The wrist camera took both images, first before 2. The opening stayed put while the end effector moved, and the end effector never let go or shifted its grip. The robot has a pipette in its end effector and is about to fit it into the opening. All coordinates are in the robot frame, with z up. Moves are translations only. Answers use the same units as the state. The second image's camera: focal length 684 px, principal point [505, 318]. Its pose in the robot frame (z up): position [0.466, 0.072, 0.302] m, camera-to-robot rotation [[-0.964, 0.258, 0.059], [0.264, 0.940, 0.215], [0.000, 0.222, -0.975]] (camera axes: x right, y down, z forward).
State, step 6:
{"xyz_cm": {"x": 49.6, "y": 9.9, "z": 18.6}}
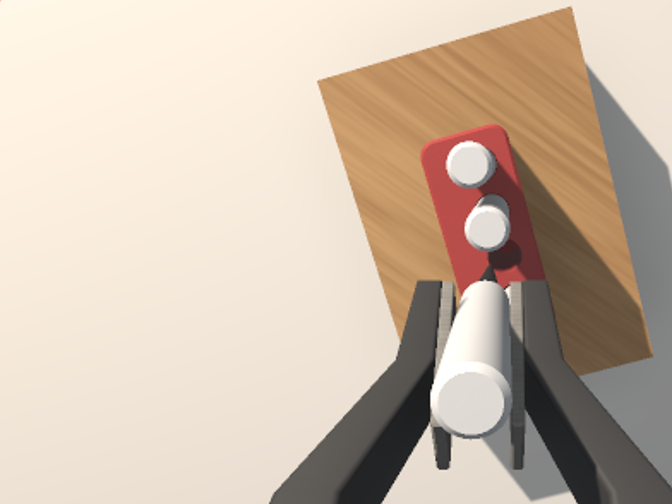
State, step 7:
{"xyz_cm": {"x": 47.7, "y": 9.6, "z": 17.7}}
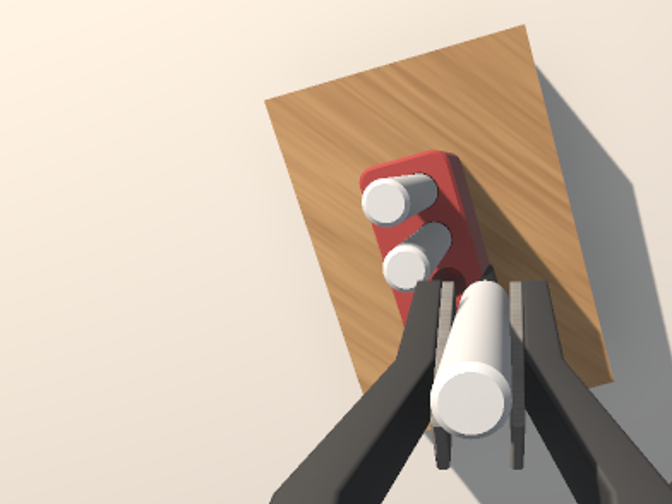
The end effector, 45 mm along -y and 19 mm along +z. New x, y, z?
{"x": 47.7, "y": 5.1, "z": 19.6}
